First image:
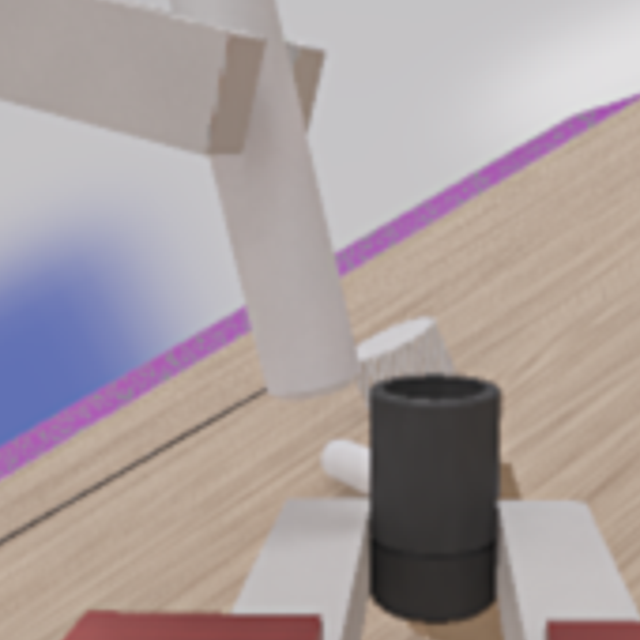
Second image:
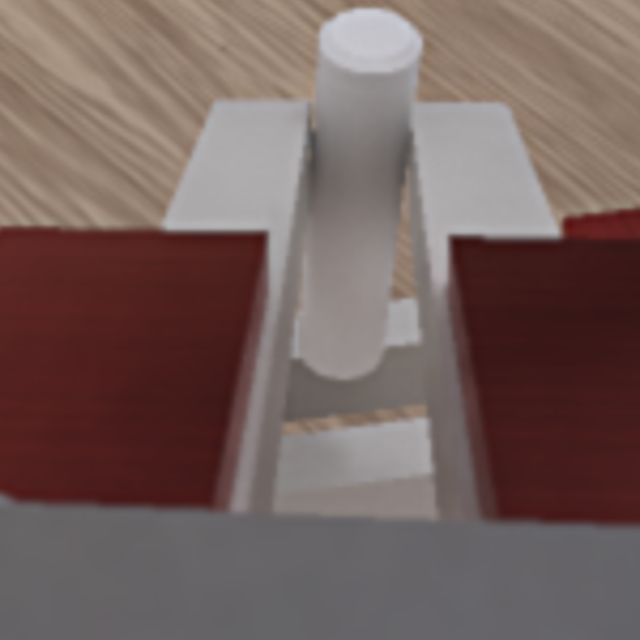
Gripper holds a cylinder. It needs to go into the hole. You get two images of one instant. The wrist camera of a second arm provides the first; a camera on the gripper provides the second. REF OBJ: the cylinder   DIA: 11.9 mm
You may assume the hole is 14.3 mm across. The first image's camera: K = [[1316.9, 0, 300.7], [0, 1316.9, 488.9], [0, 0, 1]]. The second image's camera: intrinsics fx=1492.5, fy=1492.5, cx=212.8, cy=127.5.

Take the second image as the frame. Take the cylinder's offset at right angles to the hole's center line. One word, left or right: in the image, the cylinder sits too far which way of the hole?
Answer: right
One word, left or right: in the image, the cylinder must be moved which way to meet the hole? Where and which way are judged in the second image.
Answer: left
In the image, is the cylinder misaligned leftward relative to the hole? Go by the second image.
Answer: No
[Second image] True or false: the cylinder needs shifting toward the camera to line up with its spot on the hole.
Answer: False
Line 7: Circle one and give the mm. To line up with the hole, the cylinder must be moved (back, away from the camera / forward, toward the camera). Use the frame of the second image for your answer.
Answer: Back, away from the camera, 11.8 mm
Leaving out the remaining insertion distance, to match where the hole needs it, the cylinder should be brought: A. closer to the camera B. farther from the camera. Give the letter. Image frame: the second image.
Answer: B
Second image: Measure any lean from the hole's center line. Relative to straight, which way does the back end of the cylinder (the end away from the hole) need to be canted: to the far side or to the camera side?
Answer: Far side
